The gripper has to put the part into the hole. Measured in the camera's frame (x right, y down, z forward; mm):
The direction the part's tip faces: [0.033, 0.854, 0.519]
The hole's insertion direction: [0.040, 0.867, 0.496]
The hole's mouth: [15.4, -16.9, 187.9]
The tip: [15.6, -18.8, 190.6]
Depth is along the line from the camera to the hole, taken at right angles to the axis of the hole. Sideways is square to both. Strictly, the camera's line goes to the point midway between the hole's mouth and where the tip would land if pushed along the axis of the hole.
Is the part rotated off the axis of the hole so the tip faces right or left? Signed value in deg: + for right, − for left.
-1
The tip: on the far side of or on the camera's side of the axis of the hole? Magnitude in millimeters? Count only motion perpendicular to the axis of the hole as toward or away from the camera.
Far side, 3 mm
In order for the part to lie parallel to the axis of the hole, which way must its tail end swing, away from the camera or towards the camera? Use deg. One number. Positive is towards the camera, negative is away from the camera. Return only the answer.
-1
